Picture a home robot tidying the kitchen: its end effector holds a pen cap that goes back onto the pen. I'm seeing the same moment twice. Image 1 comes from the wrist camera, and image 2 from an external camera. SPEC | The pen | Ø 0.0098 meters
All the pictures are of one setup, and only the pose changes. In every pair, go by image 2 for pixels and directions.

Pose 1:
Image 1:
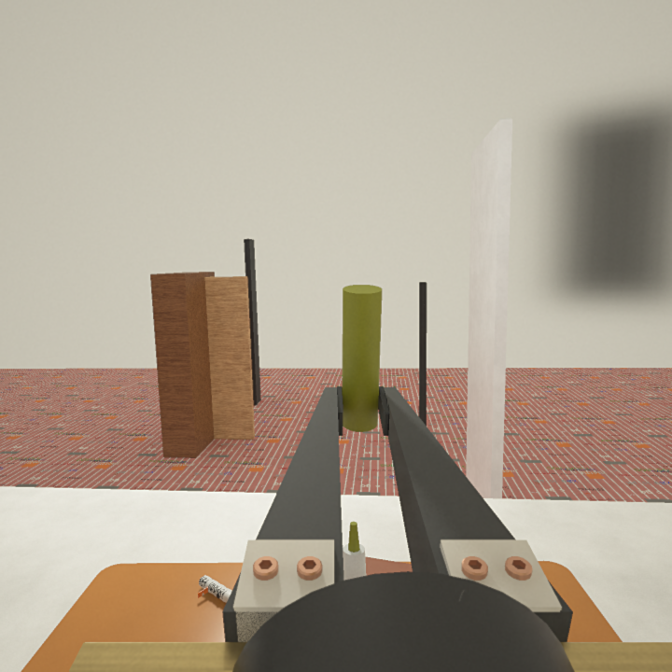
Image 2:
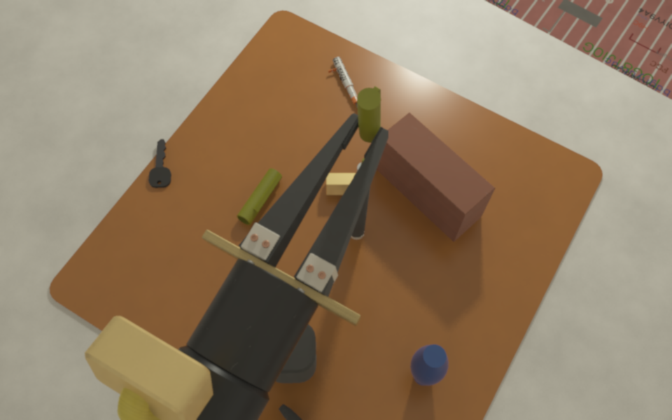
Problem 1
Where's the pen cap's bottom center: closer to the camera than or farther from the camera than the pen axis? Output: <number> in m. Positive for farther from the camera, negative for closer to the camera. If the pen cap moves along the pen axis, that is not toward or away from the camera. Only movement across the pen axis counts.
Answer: -0.0034
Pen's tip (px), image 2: (364, 160)

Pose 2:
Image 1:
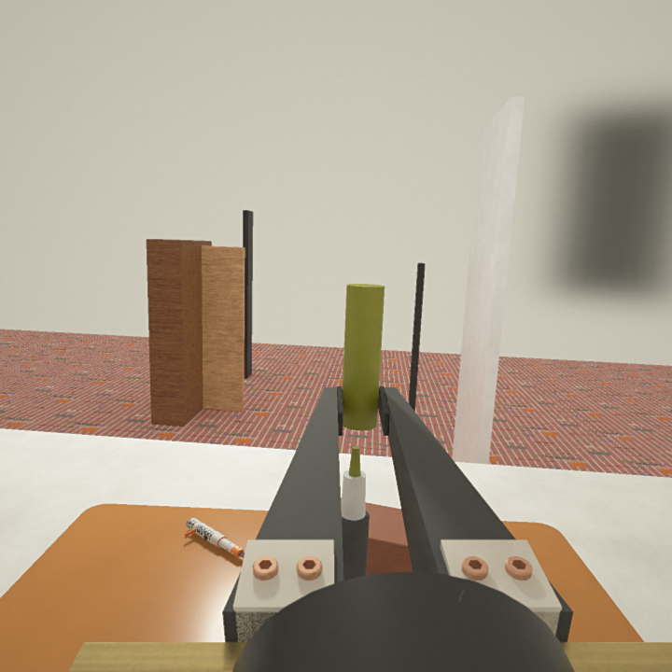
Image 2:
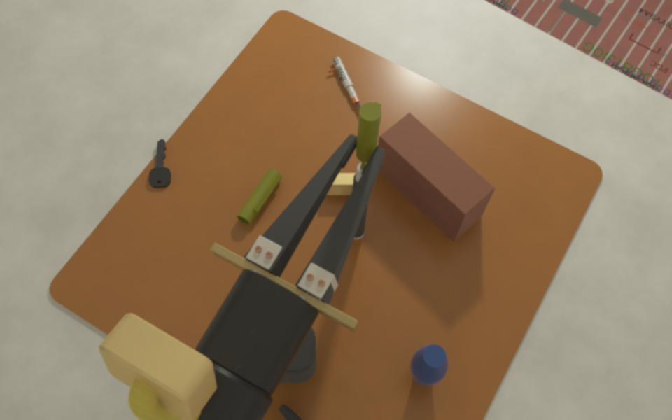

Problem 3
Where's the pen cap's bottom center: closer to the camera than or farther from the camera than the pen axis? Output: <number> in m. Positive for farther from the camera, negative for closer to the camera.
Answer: -0.0003
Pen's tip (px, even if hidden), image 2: (364, 160)

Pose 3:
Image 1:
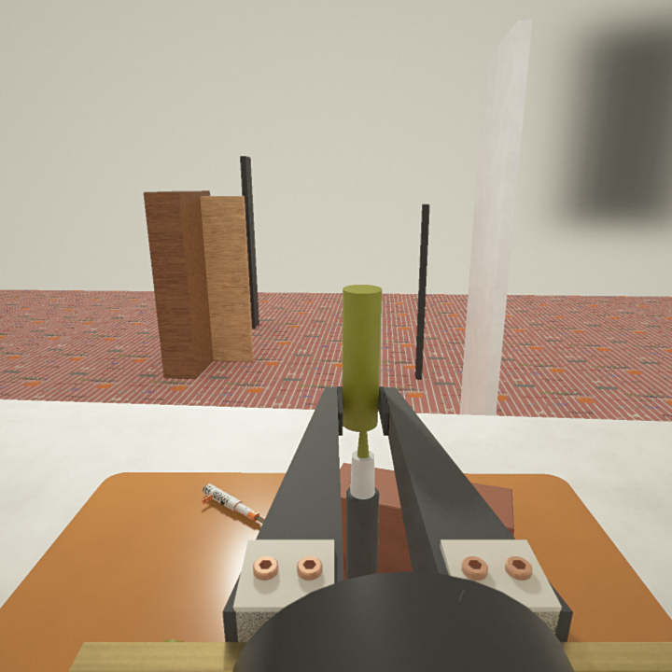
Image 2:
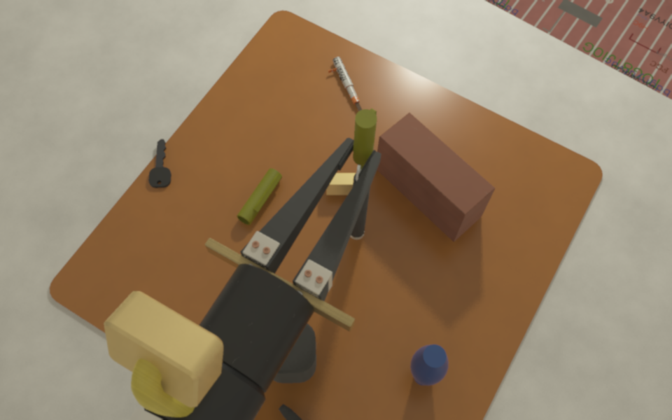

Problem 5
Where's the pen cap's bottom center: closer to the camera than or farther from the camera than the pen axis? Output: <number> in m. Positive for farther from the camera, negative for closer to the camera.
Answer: 0.0005
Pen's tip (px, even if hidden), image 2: (364, 160)
